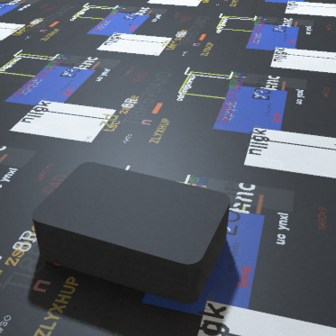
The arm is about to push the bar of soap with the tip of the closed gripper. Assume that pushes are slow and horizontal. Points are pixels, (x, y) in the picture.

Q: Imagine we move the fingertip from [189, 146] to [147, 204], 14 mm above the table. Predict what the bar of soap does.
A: It slides along with almost no turn.

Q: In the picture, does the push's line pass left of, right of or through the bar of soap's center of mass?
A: Through it

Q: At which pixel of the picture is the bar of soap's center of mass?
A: [133, 226]

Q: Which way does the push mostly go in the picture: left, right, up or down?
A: down
